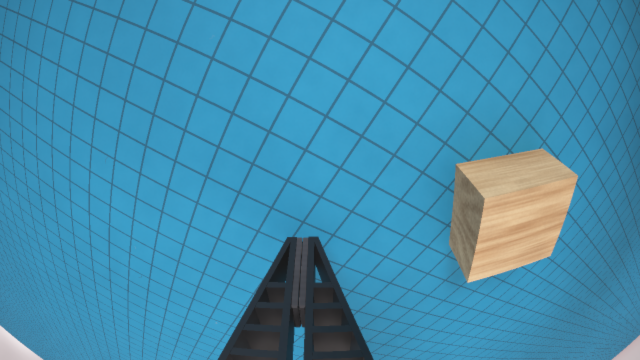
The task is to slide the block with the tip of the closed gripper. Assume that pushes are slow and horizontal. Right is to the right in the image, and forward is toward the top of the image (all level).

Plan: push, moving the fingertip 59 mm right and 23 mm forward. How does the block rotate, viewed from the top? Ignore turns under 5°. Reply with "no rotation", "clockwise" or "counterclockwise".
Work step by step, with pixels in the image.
The push goes from (303, 248) to (478, 192).
In the image, it goes mostly right.
The center of mass is at (510, 214). Projected to the push's height, it's at (506, 209).
The push's line passes above the center of mass.
Pushing right, above the center of mass, turns it clockwise.
Answer: clockwise

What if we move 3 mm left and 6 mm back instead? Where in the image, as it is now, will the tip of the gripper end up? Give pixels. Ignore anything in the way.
(295, 260)

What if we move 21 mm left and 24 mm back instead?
(255, 290)

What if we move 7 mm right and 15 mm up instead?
(323, 283)
